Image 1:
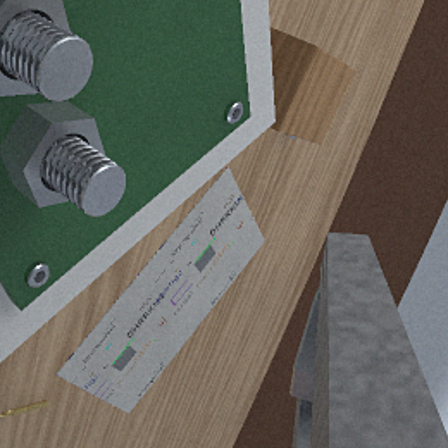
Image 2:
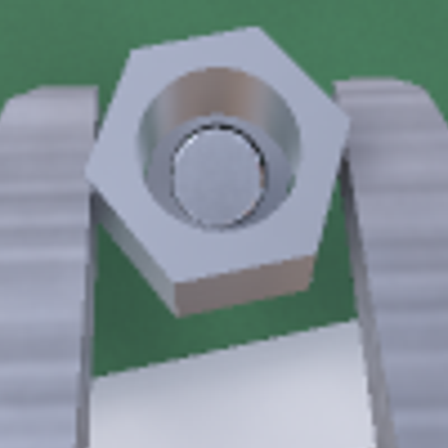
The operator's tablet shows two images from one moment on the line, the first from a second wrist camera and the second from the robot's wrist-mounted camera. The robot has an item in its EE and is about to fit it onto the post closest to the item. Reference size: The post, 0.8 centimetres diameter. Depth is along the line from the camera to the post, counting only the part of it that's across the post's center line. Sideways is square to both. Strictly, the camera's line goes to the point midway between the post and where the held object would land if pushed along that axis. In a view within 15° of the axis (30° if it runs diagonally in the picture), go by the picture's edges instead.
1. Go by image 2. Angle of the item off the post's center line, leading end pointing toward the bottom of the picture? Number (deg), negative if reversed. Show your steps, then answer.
Leading end at x=218, y=189
10 mm back along its center line: x=219, y=122
If it were straight, that would be at x=215, y=195
The difference has a component of 73.1 px toward the top of the picture
At about 20.7 px/mm, that's 73.1 / 20.7 = 3.5 mm
Its tail end leans asin(3.5 / 10) = 20° that way, so its leading end points toward the bottom of the picture
Answer: 20
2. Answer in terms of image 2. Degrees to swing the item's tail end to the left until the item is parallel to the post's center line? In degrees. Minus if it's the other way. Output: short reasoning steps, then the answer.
Leading end at x=218, y=189
10 mm back along its center line: x=219, y=122
If it were straight, that would be at x=215, y=195
The difference has a component of 4.7 px to the right
At about 19.47 px/mm, that's 4.7 / 19.47 = 0.2 mm
Its tail end leans asin(0.2 / 10) = 1° that way, so its leading end points to the left
Answer: 1
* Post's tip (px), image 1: x=105, y=191
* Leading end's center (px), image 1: x=308, y=331
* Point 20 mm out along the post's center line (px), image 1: x=217, y=269
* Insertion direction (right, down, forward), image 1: [-0.81, -0.38, 0.46]
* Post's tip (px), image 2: x=216, y=177
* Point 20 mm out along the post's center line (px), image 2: x=211, y=183
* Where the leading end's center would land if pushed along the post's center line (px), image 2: x=224, y=176
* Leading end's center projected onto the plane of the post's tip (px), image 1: x=106, y=195
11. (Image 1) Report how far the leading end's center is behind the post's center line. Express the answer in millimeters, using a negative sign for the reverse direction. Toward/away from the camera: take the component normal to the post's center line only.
0.5
